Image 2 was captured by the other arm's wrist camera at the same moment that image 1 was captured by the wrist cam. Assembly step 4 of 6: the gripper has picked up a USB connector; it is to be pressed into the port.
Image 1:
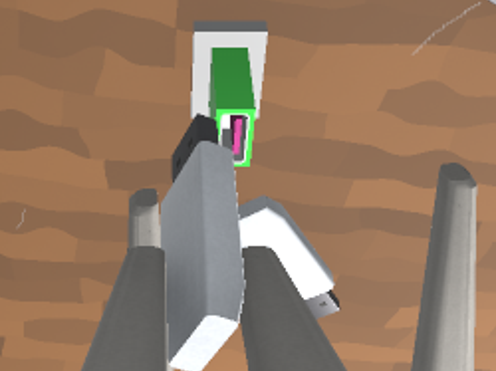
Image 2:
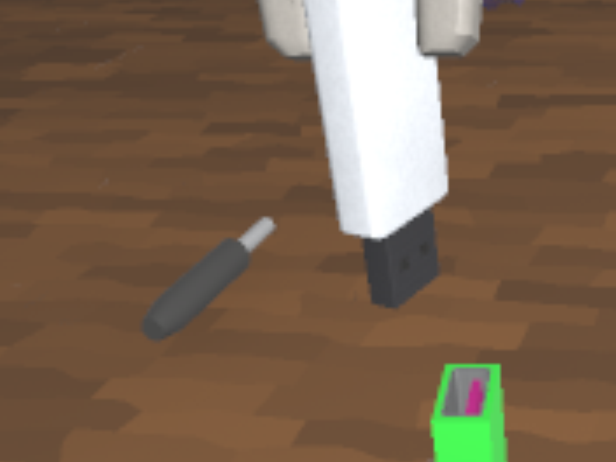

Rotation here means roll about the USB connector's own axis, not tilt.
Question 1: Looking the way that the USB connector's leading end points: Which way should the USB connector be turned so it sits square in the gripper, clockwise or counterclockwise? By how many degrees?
Counterclockwise, 24 degrees
